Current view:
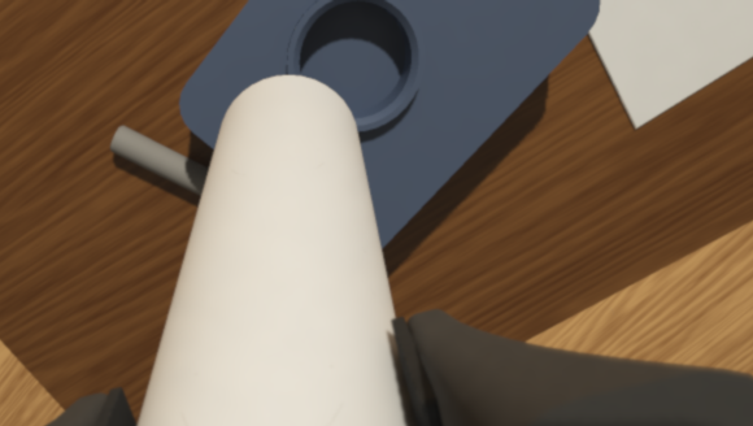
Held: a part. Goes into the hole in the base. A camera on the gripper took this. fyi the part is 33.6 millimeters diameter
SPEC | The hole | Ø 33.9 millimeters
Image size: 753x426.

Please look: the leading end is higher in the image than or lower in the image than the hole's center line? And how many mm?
13 mm lower
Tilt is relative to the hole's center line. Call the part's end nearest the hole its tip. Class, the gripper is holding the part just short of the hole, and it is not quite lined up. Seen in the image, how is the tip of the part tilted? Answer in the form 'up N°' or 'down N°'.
up 8°
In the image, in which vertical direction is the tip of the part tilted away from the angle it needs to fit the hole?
Up
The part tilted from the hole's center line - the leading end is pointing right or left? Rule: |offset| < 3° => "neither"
neither
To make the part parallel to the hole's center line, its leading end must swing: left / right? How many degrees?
1° left
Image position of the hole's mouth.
(356, 62)
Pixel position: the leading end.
(288, 145)
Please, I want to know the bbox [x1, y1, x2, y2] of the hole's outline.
[299, 1, 412, 119]
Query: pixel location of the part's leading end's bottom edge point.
(288, 209)
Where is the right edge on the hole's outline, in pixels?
(412, 62)
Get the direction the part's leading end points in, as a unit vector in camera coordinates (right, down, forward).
[0.03, -0.53, 0.84]
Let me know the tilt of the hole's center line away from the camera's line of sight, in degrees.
8
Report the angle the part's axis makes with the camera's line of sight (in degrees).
20
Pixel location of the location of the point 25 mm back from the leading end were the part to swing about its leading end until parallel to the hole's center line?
(289, 171)
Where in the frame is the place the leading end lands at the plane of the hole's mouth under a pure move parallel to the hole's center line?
(287, 108)
